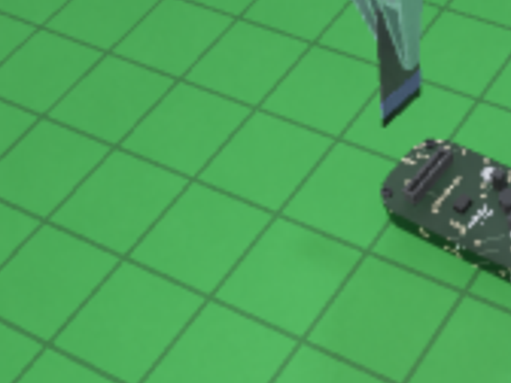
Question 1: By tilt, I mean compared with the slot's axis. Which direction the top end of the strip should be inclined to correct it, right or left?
It should be inclined to the left.
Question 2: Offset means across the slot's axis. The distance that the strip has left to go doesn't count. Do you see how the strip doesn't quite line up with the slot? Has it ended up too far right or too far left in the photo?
It's ended up too far left.
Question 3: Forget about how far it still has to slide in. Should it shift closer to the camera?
No
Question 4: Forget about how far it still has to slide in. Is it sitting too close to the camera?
Yes
